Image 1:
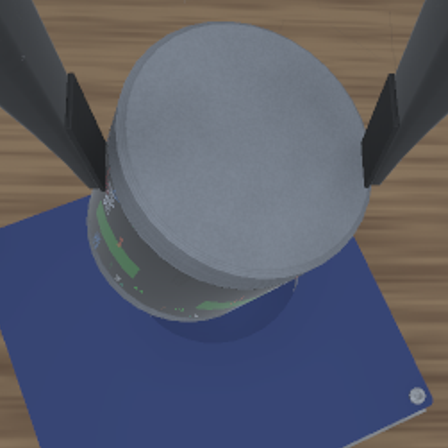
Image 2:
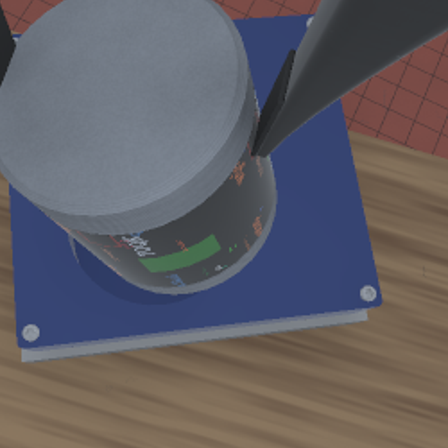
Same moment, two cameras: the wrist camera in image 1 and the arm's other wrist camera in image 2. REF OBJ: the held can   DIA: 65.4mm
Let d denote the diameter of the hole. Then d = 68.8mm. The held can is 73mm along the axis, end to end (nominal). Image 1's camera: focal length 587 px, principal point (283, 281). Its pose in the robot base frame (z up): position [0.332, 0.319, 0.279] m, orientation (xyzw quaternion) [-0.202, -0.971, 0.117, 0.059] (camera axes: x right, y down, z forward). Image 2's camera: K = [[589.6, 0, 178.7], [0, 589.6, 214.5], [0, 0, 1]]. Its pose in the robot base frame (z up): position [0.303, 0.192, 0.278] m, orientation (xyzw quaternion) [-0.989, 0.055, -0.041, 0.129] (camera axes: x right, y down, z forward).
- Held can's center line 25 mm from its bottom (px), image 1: (203, 206)
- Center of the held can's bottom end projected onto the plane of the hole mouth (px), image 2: (176, 226)
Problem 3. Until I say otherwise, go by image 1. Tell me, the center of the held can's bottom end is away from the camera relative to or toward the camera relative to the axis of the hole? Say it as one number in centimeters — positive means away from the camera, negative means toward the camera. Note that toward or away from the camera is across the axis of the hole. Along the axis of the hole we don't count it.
0.26
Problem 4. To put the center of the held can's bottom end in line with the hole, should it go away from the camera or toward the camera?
Toward
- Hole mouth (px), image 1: (215, 258)
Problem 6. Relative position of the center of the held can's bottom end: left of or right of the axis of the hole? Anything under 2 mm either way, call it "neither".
Left
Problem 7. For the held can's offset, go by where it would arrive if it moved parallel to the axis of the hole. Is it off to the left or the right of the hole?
left
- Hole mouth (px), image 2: (153, 218)
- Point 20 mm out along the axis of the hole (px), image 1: (213, 242)
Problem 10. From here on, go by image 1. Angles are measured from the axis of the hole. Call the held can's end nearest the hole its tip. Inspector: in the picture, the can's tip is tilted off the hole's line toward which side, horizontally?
Left
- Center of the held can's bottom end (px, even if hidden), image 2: (182, 203)
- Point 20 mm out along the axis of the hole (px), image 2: (155, 204)
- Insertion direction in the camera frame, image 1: [-0.07, 0.25, 0.97]
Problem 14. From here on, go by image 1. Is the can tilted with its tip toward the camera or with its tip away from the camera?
It's tilted 6° with its tip away from the camera.
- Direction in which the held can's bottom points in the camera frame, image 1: [-0.39, 0.20, 0.90]
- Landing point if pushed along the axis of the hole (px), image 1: (192, 257)
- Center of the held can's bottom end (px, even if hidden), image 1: (184, 229)
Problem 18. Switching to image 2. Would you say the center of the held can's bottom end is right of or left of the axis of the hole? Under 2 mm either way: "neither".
Right
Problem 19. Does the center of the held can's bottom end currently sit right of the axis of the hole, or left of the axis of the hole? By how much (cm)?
0.89 cm right
